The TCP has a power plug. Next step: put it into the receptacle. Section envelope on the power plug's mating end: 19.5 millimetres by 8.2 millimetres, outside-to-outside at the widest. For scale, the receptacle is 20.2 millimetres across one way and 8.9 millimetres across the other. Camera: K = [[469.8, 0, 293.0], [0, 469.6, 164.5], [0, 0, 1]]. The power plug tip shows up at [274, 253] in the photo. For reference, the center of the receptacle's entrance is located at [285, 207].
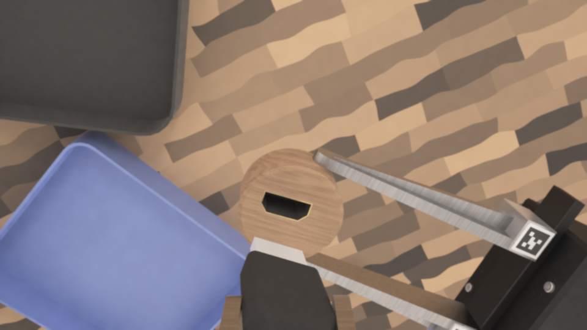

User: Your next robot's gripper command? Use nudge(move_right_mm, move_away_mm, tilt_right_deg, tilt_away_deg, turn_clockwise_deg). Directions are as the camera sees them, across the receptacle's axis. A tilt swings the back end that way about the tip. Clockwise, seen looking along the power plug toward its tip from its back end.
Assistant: nudge(5.3, -9.0, -5, 7, -3)
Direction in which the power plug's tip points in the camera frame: [-0.13, -0.24, 0.96]
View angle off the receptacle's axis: 27°
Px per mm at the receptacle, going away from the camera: 2.1
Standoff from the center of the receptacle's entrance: 21 mm
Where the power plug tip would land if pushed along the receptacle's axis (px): [273, 226]
